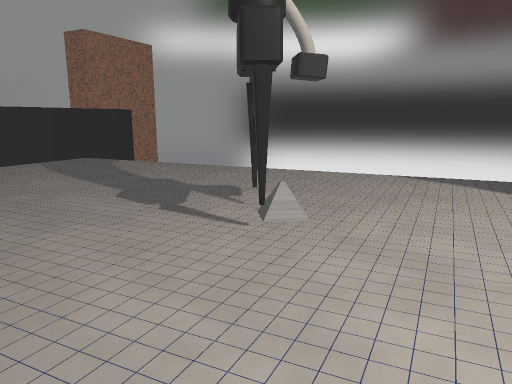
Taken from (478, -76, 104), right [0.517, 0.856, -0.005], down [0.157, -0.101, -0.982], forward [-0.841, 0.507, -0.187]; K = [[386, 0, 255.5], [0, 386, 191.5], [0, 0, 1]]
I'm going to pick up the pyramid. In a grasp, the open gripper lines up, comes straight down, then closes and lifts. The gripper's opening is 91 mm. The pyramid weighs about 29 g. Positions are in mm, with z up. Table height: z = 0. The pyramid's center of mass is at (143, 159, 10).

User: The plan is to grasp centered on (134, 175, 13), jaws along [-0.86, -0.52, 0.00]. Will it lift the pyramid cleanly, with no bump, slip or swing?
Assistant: No
